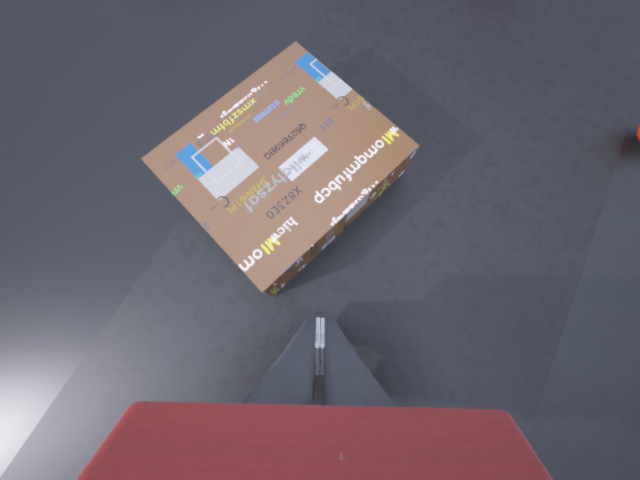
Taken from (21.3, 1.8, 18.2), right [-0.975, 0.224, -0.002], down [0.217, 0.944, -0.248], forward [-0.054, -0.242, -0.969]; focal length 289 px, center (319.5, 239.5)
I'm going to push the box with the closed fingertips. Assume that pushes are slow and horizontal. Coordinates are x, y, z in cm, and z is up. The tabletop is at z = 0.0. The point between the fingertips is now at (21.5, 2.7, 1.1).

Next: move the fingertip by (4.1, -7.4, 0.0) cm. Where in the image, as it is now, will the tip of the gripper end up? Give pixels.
(229, 224)

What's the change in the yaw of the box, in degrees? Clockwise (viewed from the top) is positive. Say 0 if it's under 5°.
30

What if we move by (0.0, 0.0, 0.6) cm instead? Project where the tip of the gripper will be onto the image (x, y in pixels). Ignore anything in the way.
(320, 331)
